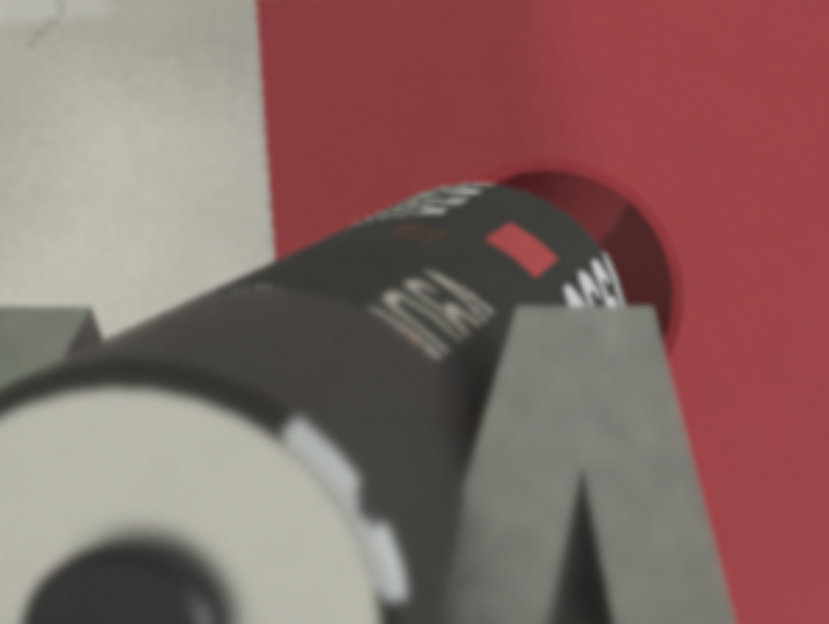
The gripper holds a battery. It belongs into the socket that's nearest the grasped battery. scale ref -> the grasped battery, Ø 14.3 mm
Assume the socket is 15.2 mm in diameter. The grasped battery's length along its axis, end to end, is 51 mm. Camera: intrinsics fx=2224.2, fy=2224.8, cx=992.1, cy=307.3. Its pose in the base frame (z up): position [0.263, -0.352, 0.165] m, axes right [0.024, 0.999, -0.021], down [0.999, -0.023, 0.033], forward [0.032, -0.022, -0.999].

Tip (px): (480, 329)
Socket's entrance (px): (548, 294)
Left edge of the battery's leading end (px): (332, 330)
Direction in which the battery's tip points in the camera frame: [-0.04, -0.15, 0.99]

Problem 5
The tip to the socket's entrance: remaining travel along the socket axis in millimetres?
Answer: Can't tell exactly when looking along the axis: roughly 19 to 34 mm. A side view would settle it.
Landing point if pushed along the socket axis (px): (597, 255)

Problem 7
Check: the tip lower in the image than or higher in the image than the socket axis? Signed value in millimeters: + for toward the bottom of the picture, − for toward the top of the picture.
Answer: -2.4

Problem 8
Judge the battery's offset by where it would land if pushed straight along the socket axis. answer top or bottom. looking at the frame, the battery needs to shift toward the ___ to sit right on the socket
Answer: bottom

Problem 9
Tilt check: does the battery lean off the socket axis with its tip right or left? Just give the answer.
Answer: Left

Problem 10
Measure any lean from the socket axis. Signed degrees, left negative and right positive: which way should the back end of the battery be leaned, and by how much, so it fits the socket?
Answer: -4°

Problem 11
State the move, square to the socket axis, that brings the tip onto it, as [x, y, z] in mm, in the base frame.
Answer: [2.3, -3.2, -0.3]

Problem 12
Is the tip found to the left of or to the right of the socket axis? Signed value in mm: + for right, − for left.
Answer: 3.1

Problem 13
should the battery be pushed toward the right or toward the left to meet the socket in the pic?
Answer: toward the left

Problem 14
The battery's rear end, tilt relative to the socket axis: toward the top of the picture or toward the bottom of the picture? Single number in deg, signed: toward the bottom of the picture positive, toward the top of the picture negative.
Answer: 0

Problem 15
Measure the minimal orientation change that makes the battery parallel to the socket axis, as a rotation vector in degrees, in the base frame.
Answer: [4, 0, 0]

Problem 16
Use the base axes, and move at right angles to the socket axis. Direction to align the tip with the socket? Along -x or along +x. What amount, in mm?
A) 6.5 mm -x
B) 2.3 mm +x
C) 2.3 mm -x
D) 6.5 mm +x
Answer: B
